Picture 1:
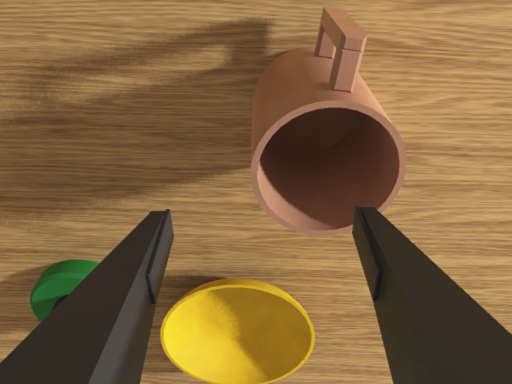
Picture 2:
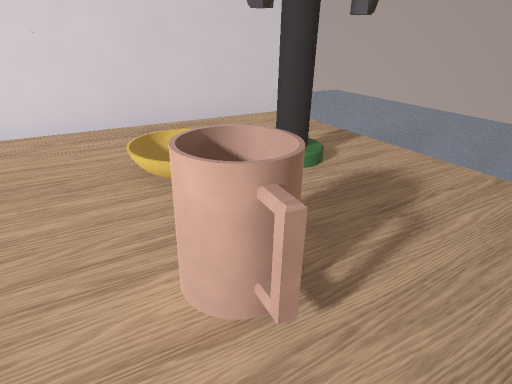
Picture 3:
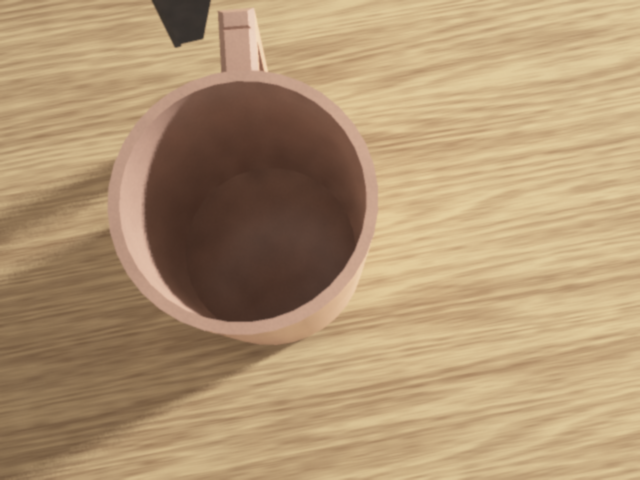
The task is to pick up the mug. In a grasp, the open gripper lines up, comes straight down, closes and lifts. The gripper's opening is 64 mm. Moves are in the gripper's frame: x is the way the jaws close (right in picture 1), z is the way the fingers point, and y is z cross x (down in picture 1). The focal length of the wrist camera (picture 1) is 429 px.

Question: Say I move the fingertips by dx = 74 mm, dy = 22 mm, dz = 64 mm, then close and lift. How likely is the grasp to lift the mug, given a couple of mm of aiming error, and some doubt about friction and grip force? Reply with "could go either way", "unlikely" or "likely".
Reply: unlikely

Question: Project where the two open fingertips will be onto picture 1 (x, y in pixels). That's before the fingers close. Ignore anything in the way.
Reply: (345, 179) and (472, 177)

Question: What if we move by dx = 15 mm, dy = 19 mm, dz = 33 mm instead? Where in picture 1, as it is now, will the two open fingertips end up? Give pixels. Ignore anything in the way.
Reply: (223, 212) and (368, 209)

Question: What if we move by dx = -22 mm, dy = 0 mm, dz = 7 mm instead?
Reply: (116, 212) and (290, 209)

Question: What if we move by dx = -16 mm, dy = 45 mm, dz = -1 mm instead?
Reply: (147, 313) and (303, 310)

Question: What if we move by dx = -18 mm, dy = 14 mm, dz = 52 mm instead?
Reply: (155, 181) and (290, 179)
